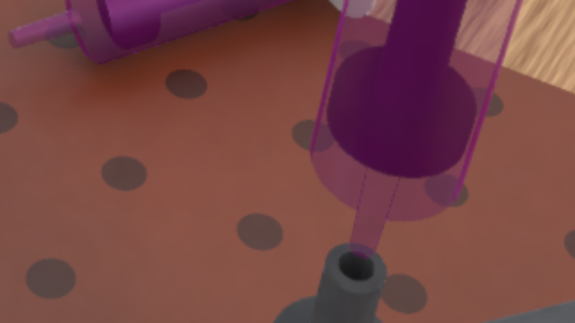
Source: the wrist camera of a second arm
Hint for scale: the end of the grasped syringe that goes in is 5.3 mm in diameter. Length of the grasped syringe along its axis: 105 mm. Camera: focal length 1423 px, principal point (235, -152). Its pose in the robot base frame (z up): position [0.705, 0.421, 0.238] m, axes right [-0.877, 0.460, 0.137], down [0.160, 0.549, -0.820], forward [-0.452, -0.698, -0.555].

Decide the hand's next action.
It's lined up and straight, so guide it straight in.
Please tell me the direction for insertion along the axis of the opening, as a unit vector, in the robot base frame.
[0.00, 0.00, -1.00]
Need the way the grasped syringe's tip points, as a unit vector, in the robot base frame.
[0.00, 0.00, -1.00]
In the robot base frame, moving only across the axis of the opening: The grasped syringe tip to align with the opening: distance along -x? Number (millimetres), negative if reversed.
-0.1
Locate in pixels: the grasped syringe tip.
(362, 247)
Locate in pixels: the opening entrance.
(356, 266)
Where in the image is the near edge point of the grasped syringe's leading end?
(359, 257)
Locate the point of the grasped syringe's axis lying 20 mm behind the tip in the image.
(387, 159)
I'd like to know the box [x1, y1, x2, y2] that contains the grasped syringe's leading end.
[349, 237, 375, 258]
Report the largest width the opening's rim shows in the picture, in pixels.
38
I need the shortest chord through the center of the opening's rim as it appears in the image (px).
29
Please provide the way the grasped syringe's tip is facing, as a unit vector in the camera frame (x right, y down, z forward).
[-0.14, 0.82, 0.56]
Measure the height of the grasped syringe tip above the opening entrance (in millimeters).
4.4
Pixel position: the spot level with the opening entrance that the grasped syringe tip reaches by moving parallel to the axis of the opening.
(357, 265)
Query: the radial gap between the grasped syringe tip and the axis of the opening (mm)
0.1
